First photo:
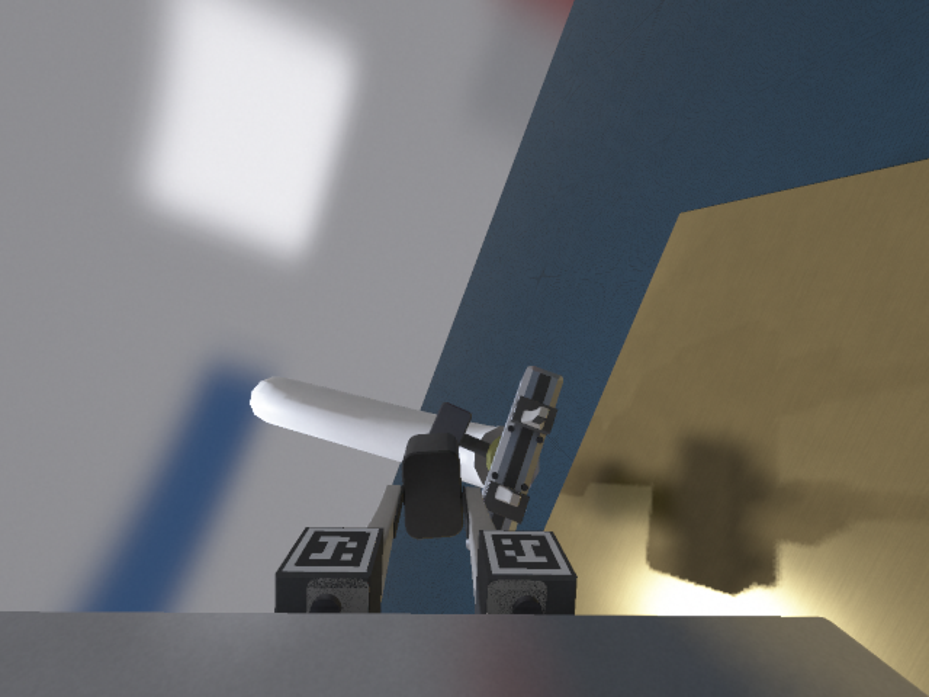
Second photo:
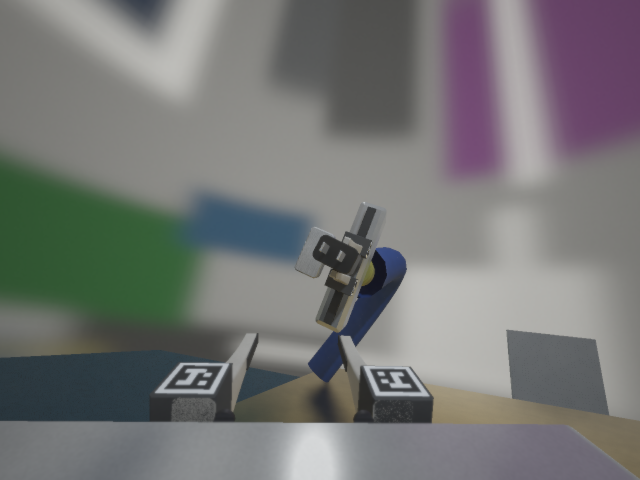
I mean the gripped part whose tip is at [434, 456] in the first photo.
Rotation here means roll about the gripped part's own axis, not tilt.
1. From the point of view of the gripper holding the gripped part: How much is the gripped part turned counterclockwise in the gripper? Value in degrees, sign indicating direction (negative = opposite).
5.6
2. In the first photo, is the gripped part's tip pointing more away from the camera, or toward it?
away
